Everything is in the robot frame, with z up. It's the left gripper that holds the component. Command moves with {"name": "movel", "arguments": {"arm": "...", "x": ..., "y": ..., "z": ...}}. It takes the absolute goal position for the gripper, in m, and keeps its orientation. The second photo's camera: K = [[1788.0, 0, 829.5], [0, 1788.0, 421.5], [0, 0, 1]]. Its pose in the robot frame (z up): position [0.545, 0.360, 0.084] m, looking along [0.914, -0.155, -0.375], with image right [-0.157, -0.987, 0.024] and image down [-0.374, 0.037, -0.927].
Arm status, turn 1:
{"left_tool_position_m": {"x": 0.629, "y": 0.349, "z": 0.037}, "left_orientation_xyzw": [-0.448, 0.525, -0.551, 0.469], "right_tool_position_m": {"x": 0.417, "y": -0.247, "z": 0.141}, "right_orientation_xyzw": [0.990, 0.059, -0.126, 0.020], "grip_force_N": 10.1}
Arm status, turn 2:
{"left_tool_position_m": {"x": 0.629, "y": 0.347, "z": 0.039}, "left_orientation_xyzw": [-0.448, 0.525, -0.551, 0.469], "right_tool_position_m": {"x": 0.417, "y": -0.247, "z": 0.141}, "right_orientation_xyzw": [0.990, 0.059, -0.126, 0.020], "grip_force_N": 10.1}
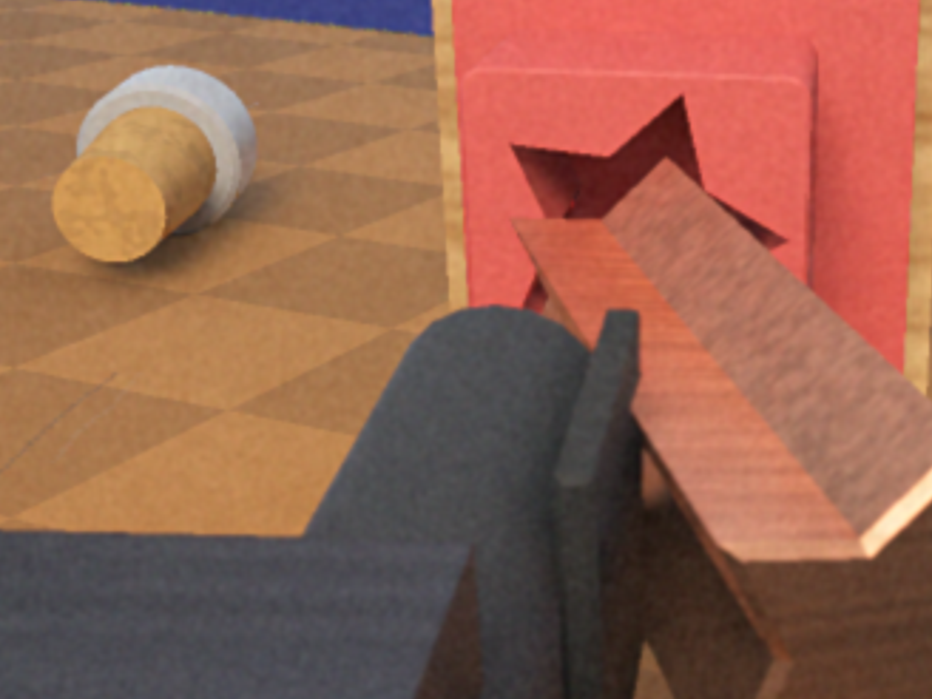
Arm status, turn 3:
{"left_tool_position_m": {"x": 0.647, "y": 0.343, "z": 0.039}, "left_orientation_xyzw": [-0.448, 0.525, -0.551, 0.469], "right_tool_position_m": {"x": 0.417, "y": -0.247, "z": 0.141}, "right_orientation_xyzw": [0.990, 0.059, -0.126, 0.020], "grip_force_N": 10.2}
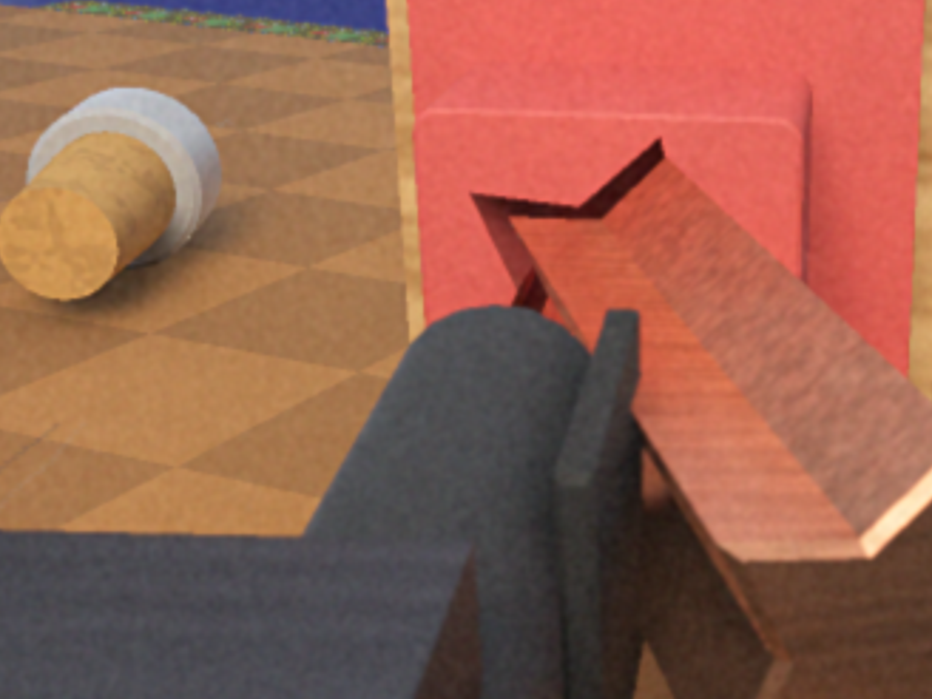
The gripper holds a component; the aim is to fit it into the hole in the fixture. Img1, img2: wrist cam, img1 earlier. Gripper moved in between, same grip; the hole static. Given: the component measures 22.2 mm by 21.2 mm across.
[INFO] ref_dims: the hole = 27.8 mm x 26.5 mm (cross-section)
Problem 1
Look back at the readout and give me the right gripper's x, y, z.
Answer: {"x": 0.417, "y": -0.247, "z": 0.141}
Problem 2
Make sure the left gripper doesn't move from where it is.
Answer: {"name": "movel", "arguments": {"arm": "left", "x": 0.647, "y": 0.343, "z": 0.039}}
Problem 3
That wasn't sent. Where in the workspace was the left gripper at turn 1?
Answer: {"x": 0.629, "y": 0.349, "z": 0.037}
